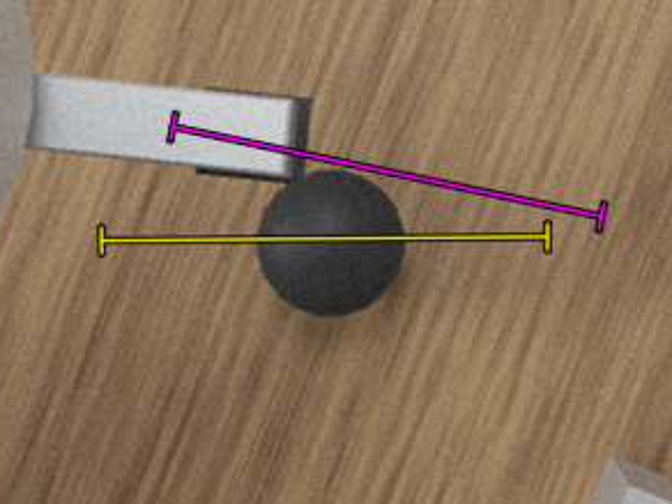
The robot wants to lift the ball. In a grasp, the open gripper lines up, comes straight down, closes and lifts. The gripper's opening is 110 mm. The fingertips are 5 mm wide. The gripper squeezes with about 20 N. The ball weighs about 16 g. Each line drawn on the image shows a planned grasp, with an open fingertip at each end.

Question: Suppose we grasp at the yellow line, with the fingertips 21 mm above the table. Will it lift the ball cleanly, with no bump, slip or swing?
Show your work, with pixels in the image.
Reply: Open fingertips: [101, 240] and [547, 236]
Way in: clear.
The fingers overlap it by 16 mm from their tips.
Width at the pads: 35 mm
Once gripped, the pads press on it about 10° from head-on.
Weight: about 16 g
Center of mass: [331, 243], 1 mm horizontally from the middle of where it's gripped
The pads can hold that.
Answer: Yes
